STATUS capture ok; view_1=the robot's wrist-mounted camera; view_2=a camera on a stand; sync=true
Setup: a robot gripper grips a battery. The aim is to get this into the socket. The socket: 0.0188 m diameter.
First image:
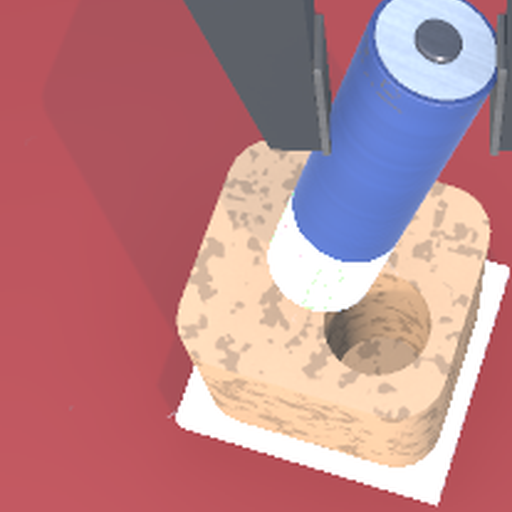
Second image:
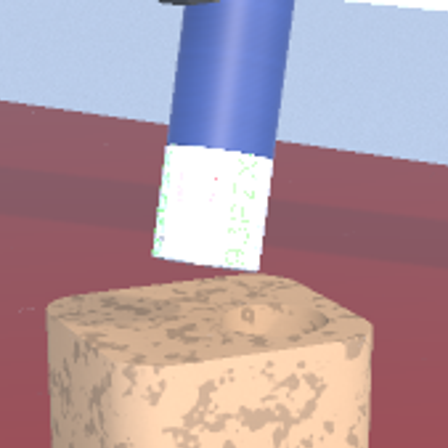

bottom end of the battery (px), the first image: (321, 263)
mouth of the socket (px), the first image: (377, 323)
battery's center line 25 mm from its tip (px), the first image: (358, 192)
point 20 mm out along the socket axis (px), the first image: (374, 285)
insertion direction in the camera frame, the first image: [0.00, 0.27, 0.96]
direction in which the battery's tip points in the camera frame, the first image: [-0.29, 0.36, 0.89]
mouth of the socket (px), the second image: (274, 319)
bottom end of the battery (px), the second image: (205, 265)
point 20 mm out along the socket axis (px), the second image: (275, 205)
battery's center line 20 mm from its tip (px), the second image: (220, 146)
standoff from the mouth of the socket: 9.8 mm
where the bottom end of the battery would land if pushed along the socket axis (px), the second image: (205, 320)
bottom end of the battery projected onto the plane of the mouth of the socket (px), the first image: (324, 282)
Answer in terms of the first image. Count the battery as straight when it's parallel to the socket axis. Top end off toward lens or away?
away
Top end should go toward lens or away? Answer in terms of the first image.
toward
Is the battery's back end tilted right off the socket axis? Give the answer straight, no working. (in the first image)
yes
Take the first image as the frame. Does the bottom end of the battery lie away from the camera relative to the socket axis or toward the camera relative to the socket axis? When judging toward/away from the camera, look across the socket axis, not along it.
away
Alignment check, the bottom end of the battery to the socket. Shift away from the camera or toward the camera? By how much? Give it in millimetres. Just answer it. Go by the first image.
toward, 8.7 mm
